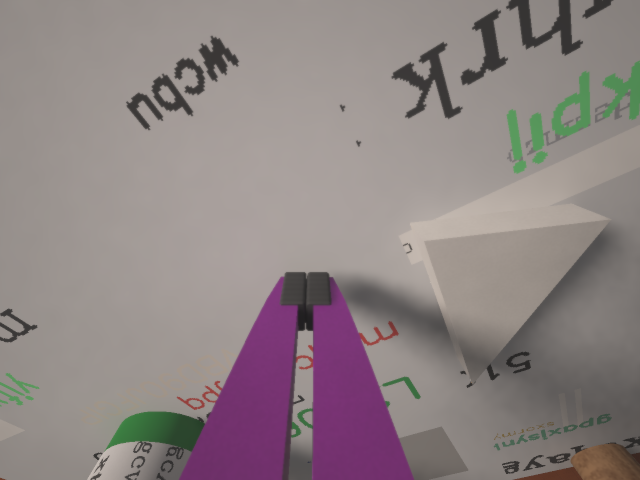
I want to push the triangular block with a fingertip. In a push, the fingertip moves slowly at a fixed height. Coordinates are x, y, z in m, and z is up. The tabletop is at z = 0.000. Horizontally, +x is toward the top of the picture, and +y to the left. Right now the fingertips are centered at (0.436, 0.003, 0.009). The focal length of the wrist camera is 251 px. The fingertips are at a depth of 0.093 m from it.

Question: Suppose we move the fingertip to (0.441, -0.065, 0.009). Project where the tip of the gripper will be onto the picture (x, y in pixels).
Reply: (492, 270)

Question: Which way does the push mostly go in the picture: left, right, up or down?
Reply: right

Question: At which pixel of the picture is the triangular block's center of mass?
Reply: (486, 284)

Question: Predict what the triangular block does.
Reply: It slides, and turns clockwise by about 35° (seen from above).
